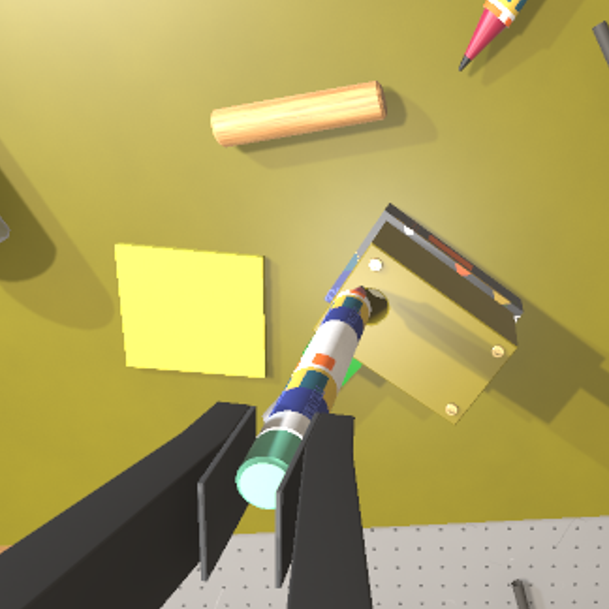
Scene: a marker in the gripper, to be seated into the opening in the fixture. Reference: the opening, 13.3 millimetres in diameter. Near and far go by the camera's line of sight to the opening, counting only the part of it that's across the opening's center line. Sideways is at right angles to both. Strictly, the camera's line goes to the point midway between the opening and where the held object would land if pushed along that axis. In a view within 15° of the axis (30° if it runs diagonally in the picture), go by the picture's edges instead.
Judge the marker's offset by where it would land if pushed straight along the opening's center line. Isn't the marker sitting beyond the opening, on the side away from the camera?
No
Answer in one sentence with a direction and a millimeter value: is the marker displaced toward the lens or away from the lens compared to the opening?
It is displaced 7.3 mm toward the lens.
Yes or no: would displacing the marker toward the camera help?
No
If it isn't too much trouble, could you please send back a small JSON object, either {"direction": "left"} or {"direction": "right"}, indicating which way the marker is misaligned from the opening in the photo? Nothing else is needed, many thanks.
{"direction": "left"}
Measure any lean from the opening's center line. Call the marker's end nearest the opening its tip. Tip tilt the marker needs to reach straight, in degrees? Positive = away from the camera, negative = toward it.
+2°
